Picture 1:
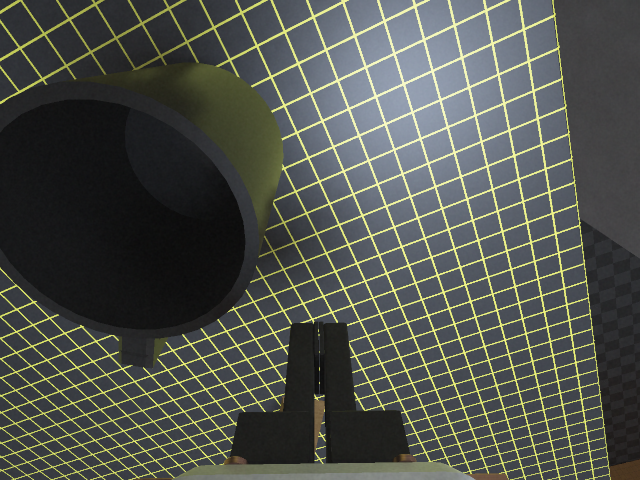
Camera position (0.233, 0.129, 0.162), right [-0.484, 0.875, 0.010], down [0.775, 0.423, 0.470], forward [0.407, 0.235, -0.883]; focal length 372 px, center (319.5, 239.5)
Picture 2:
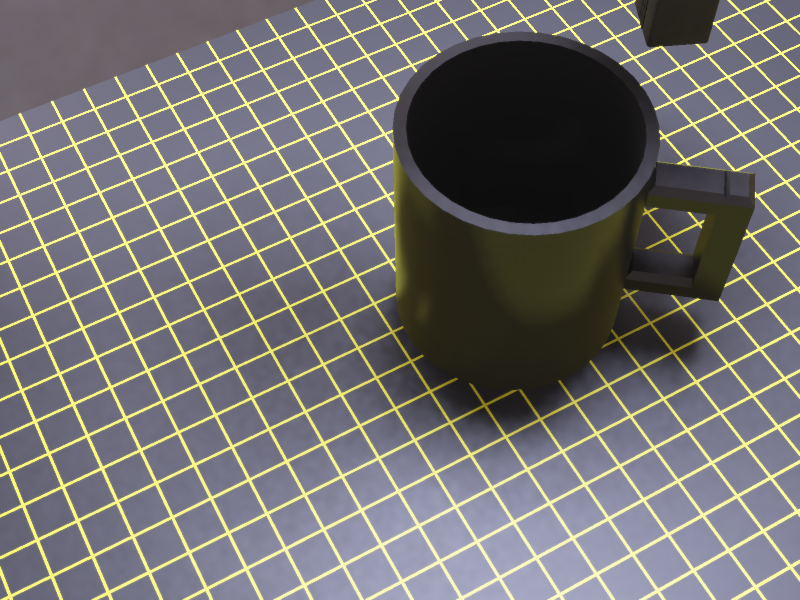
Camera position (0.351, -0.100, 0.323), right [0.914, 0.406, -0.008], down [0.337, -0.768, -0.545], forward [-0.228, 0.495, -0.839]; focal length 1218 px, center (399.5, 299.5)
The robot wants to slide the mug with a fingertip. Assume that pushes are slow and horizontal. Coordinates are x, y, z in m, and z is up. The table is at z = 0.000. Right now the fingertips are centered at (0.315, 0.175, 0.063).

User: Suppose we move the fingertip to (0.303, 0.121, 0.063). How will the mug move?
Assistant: It slides along with almost no turn.
